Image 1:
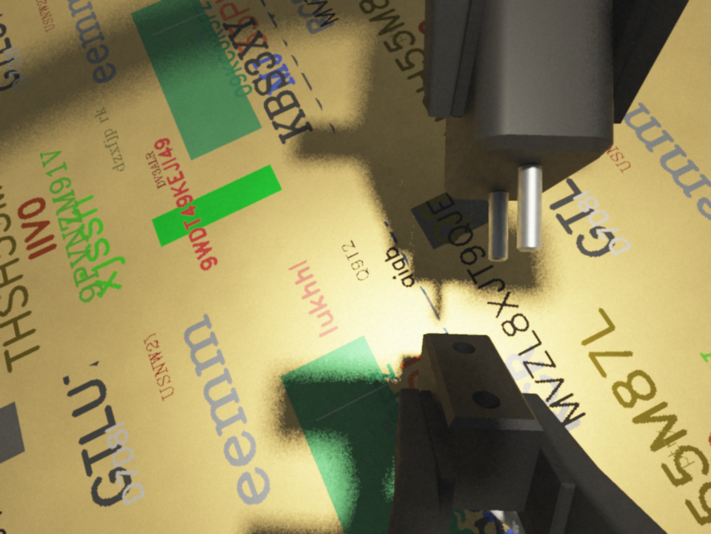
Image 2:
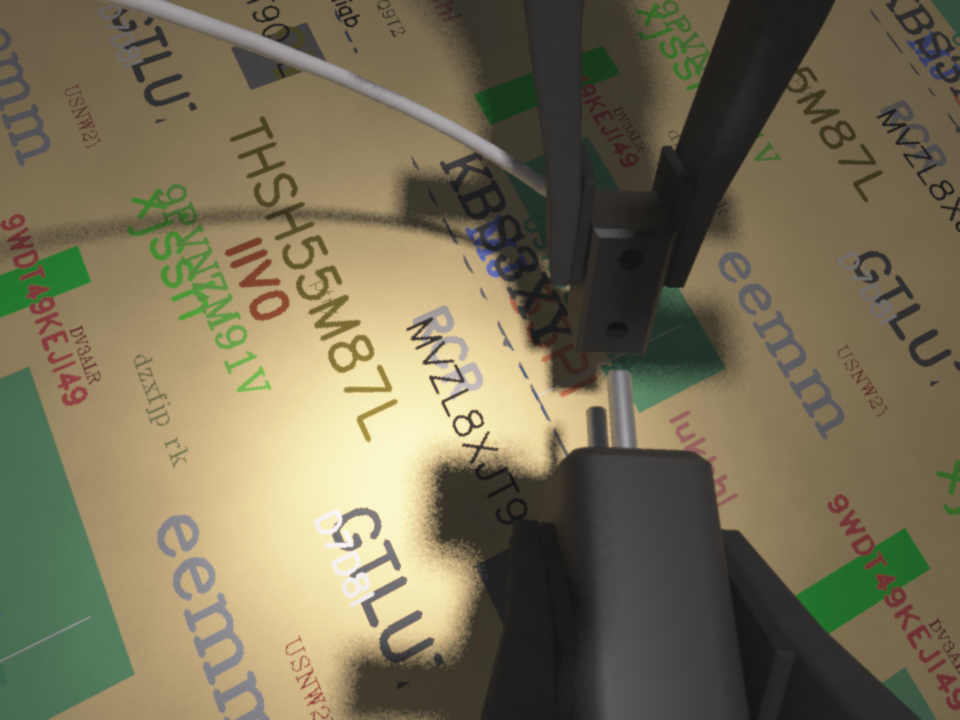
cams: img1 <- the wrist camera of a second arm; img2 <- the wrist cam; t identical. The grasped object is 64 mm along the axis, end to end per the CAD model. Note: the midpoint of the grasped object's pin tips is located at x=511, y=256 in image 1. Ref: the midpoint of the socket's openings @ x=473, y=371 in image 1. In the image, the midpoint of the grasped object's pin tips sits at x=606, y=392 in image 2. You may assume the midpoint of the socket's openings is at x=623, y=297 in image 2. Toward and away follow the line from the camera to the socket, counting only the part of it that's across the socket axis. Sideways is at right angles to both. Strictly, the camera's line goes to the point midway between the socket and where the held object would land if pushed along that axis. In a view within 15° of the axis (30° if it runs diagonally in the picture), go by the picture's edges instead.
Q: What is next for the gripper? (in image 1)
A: Swing the grasped object's rear end 8 degrees to the right and 24 degrees toward the viewer, pivoting on its tip. Turn it 2 degrees anticlockwise, as seen from its rear end. Move the grasped object 3.7 mm to the left and 8.8 mm toward the viewer. Then slide it straight in.
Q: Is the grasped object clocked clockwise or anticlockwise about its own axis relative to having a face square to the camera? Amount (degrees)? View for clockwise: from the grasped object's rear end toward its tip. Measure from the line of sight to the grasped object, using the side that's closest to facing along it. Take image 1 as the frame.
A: Anticlockwise, 19 degrees
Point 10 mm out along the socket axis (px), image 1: x=480, y=331
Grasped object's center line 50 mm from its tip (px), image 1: x=514, y=34
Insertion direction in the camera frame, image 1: [-0.03, 0.94, 0.35]
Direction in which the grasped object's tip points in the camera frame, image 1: [-0.04, 1.00, -0.08]
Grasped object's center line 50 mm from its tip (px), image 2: x=626, y=678
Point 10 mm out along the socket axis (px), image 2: x=631, y=322
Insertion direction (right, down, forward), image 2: [0.03, -0.64, 0.77]
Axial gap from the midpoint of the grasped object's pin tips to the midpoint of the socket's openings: 24.5 mm
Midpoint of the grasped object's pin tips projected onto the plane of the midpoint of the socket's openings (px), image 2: x=590, y=321
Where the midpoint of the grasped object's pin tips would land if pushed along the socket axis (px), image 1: x=494, y=354
